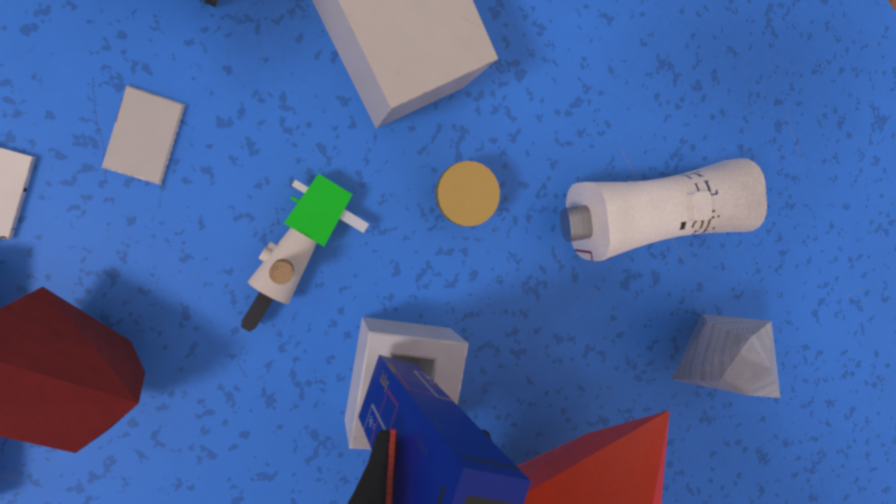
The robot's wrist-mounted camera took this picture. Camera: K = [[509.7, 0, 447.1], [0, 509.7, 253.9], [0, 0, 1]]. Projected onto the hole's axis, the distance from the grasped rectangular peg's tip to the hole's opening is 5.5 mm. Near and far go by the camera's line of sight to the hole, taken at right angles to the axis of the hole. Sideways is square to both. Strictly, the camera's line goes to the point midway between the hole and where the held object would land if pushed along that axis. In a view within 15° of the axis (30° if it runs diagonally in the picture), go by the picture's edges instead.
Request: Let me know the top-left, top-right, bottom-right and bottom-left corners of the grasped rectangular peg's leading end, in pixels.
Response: (378, 354), (418, 364), (398, 425), (358, 416)

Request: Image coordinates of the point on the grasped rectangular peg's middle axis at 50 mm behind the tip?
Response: (441, 471)

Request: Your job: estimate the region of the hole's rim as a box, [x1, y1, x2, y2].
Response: [381, 355, 435, 422]

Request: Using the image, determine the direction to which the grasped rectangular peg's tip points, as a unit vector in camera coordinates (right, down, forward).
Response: [-0.31, -0.06, 0.95]

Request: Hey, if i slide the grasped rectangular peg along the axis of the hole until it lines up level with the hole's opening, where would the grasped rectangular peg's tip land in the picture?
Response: (386, 384)

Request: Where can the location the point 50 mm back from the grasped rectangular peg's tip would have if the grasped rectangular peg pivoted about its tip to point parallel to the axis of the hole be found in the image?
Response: (426, 476)

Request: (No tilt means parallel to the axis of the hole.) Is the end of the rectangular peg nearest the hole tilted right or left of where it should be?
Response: left

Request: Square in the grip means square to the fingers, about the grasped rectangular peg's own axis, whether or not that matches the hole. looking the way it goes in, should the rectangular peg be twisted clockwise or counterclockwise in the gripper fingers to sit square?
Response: counterclockwise

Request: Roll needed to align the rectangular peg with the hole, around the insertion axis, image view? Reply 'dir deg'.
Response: ccw 9.2

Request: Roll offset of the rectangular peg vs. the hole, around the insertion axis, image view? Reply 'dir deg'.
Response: cw 9.2

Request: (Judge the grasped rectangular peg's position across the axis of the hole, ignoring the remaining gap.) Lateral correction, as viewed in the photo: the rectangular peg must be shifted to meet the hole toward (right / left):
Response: Right

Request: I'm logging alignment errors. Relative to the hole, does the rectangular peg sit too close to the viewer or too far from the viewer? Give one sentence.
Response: It sits too close to the viewer.

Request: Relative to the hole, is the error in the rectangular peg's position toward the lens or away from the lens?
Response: Toward the lens

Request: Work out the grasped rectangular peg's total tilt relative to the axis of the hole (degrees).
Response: 3.6°
